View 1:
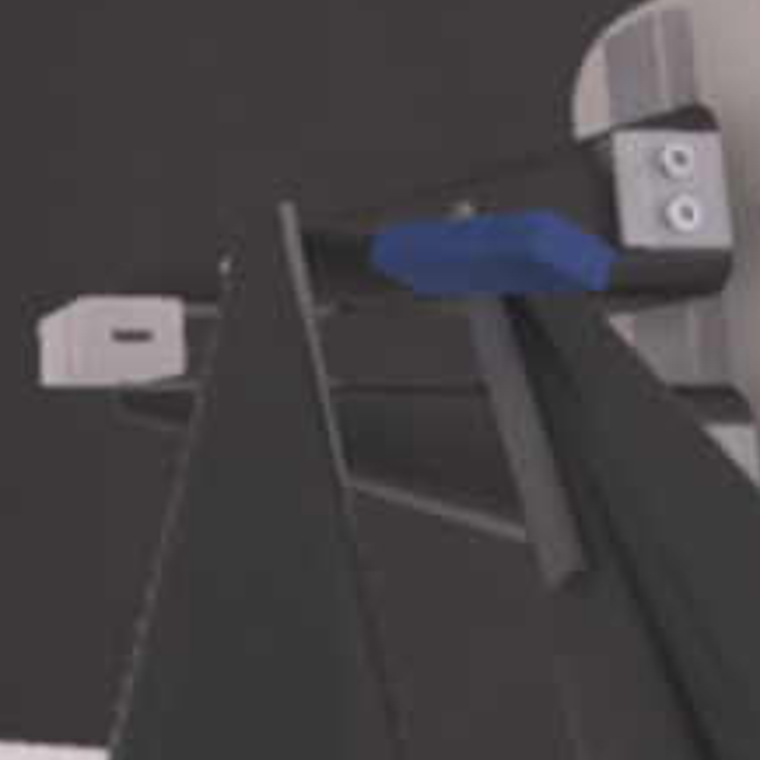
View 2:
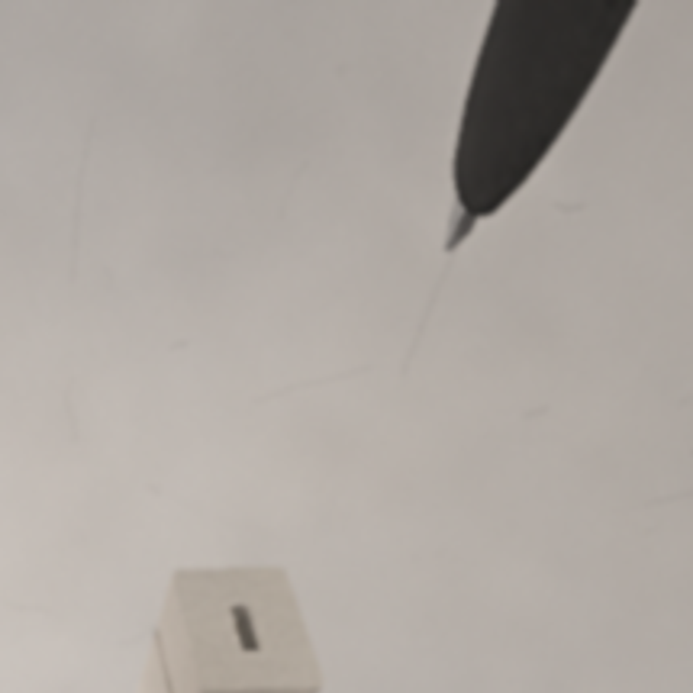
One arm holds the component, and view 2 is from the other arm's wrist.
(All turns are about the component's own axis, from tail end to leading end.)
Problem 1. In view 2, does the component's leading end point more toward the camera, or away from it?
away
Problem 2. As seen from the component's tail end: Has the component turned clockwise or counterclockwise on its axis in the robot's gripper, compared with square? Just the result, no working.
clockwise
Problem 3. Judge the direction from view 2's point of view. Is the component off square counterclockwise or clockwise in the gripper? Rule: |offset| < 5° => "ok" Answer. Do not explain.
clockwise
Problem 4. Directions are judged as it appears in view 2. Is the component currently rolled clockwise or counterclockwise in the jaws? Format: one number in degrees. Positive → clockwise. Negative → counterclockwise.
20
